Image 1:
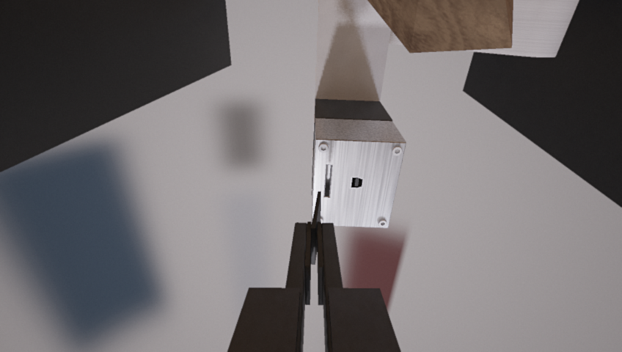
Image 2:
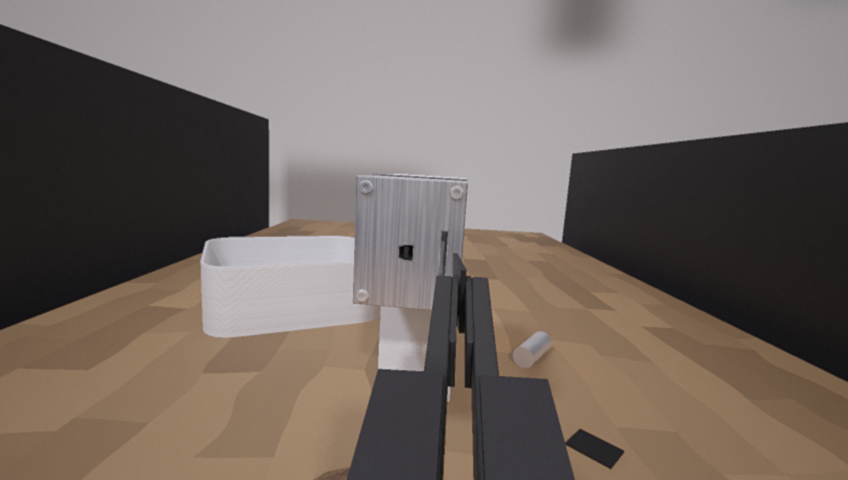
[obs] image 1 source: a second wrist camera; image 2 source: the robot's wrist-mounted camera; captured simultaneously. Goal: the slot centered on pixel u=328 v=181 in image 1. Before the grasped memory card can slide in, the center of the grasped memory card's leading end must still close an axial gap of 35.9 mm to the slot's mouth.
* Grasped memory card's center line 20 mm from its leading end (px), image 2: (459, 292)
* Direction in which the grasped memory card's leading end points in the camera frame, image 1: [0.12, -0.50, 0.86]
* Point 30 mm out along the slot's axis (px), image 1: (329, 207)
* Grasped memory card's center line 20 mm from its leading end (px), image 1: (315, 231)

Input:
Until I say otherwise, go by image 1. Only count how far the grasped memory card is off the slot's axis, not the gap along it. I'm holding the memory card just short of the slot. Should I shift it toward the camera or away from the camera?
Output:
I should shift it away from the camera.
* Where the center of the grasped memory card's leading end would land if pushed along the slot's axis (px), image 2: (455, 262)

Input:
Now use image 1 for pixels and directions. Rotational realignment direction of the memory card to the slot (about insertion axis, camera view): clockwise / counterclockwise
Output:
clockwise

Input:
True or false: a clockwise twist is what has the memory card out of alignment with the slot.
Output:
False
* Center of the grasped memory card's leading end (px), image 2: (454, 279)

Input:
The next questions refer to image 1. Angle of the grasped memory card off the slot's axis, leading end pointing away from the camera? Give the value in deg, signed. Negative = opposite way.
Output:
0

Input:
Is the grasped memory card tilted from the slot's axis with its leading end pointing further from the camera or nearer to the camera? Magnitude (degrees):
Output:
0 degrees
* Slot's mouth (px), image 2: (443, 255)

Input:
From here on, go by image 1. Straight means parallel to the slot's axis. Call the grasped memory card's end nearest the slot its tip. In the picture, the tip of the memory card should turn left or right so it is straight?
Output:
left
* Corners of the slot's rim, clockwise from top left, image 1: (326, 165), (331, 165), (329, 197), (324, 196)
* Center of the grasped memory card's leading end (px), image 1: (319, 208)
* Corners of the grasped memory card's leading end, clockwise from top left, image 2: (452, 253), (457, 253), (456, 305), (451, 305)
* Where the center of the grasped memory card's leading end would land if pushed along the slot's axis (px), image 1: (318, 177)
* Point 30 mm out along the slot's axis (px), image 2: (440, 268)

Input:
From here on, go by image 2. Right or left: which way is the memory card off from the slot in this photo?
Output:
It's off to the right.

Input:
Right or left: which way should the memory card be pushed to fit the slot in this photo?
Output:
It should be pushed to the left.

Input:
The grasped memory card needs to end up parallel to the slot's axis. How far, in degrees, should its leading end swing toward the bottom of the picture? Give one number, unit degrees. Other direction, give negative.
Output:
0
